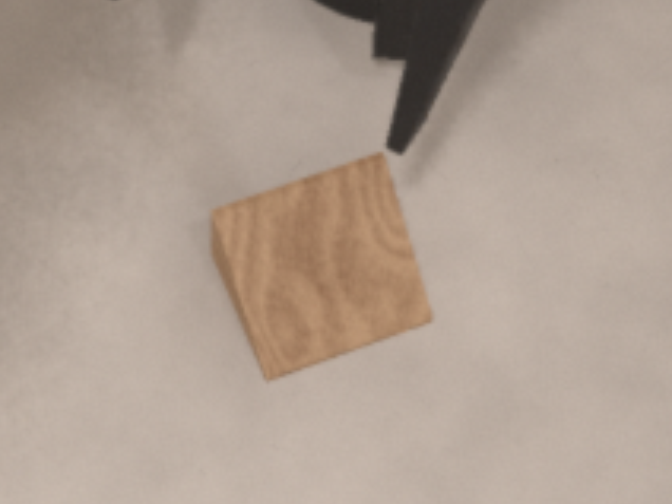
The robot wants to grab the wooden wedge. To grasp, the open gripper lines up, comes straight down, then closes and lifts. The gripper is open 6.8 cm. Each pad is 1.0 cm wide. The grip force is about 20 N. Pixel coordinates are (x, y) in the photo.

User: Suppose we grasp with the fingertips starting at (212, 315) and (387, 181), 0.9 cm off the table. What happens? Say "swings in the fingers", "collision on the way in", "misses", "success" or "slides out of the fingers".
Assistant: success
